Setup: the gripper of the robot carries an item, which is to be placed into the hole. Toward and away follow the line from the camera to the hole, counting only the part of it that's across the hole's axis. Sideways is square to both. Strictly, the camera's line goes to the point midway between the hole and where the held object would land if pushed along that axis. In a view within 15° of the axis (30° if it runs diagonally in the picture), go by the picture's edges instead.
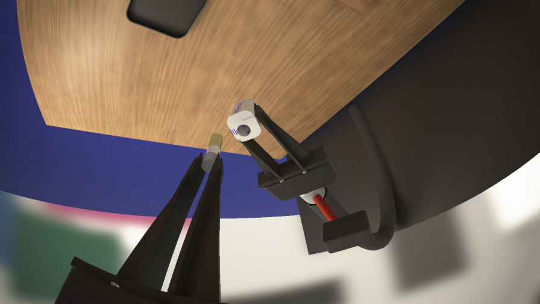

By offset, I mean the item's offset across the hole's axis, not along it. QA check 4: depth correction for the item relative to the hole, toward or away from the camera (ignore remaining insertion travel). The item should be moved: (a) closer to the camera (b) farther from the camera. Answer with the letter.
a
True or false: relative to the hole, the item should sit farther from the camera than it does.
False
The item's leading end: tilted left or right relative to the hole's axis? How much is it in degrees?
left, 5°
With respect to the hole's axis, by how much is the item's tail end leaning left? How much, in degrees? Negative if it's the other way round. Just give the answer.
-5
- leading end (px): x=216, y=137
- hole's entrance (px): x=243, y=130
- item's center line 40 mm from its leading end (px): x=210, y=165
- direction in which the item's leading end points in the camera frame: [-0.08, -0.58, 0.81]
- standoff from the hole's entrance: 12.5 mm
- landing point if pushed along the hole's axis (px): x=219, y=131
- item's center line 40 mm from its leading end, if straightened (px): x=205, y=165
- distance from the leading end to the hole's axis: 23.9 mm
